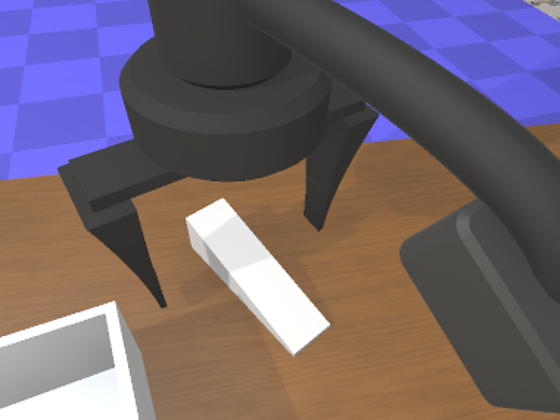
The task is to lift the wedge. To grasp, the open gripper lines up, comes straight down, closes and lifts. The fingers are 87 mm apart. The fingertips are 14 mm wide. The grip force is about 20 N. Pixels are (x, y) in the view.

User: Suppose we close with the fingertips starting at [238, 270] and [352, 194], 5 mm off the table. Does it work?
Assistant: No
